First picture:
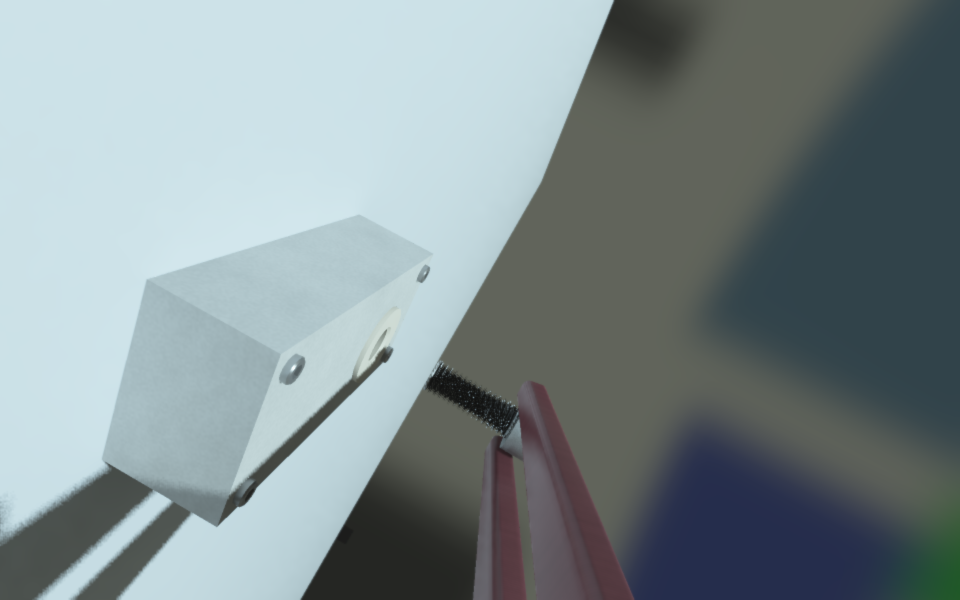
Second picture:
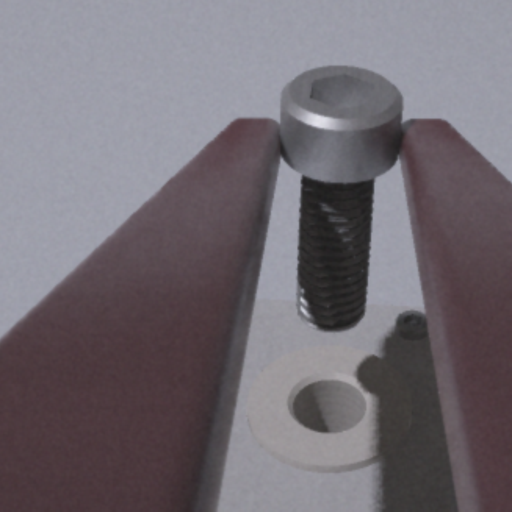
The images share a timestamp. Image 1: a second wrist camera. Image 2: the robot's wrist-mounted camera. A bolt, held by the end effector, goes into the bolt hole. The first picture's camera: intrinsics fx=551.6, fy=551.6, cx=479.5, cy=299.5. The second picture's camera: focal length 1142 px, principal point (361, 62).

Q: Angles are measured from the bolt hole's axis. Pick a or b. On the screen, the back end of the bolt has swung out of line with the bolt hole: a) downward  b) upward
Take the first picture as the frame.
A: a
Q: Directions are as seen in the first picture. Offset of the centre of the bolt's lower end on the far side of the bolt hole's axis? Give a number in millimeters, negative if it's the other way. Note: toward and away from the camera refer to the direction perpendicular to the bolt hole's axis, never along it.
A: -0.1
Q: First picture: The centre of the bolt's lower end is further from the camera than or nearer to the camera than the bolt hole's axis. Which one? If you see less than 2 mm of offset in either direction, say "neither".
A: neither
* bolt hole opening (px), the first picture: (379, 345)
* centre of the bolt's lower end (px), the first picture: (431, 374)
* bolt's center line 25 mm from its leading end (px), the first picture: (506, 419)
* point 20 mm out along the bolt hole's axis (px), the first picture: (439, 379)
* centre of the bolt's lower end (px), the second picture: (330, 310)
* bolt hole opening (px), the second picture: (329, 401)
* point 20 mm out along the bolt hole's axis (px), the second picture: (331, 295)
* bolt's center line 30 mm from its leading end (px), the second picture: (340, 130)
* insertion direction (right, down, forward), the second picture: [-0.02, 0.88, 0.47]
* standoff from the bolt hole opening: 17.3 mm
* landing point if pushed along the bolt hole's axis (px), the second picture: (329, 402)
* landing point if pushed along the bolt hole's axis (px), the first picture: (379, 345)
